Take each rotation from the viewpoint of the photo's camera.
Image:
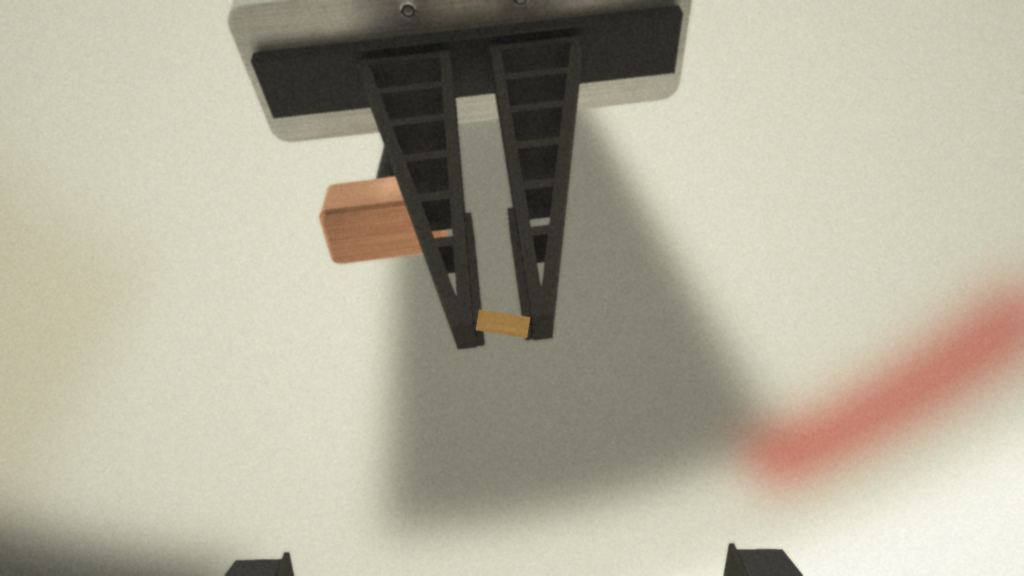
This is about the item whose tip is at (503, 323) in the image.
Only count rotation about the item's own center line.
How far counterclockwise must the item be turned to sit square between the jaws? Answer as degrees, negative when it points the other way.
16
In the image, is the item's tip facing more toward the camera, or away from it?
Toward
